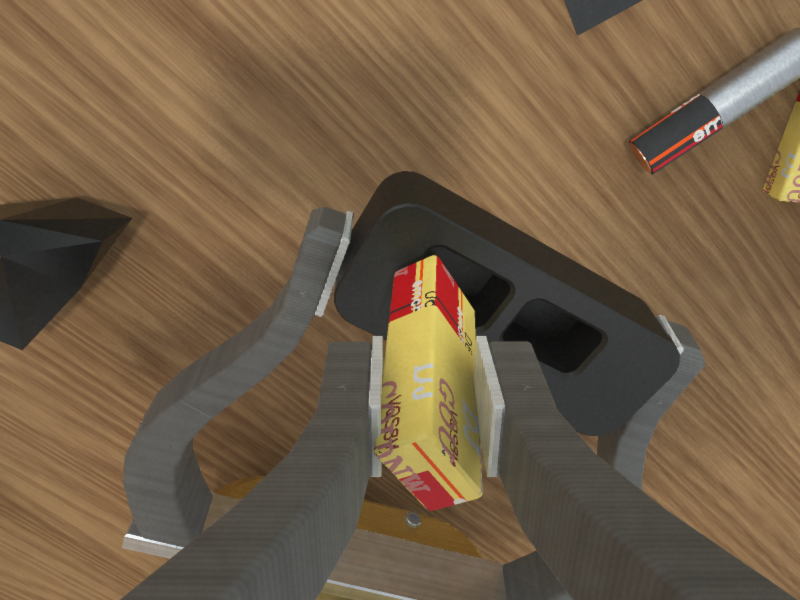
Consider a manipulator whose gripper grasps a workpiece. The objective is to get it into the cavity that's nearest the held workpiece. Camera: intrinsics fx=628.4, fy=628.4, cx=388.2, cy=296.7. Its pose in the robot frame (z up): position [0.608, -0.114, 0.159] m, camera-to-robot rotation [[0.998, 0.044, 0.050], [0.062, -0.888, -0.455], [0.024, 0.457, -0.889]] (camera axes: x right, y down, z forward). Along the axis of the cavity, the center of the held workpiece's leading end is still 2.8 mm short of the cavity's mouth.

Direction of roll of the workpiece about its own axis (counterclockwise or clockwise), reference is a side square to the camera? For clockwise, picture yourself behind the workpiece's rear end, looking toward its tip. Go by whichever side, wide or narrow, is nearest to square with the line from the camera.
Counterclockwise

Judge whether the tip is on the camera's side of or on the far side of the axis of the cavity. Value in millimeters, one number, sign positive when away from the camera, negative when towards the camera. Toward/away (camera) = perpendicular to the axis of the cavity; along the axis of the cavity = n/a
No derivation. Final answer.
-2.2

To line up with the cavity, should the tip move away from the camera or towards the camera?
Away

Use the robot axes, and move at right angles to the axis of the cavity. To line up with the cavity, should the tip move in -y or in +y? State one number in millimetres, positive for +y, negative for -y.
-1.1

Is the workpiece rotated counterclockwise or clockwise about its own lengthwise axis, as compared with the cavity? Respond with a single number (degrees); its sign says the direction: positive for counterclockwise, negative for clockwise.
-28

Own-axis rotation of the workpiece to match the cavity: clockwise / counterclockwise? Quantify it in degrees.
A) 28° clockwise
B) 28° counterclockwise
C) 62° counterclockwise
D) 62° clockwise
B

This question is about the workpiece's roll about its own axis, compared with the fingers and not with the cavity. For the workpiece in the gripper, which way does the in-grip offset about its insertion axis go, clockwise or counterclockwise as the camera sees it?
counterclockwise

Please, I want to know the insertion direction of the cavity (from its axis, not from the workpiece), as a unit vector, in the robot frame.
[0.01, 0.06, -1.00]

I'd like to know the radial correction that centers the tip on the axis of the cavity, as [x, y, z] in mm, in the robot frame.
[4.4, -1.1, 0.0]

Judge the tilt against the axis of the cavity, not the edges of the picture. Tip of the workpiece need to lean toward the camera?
No

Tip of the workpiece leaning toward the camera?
Yes

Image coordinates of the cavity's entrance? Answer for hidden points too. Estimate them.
[458, 290]

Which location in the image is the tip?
[435, 292]

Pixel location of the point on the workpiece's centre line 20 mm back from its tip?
[432, 377]

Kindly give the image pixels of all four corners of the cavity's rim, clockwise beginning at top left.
[434, 244], [516, 288], [480, 333], [400, 293]

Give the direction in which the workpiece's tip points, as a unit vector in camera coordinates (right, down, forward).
[0.08, -0.63, 0.77]

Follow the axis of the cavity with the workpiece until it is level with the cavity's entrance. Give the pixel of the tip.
[434, 284]

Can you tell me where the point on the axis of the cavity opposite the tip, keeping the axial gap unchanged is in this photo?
[460, 298]

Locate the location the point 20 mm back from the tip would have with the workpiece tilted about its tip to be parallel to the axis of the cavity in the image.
[445, 362]
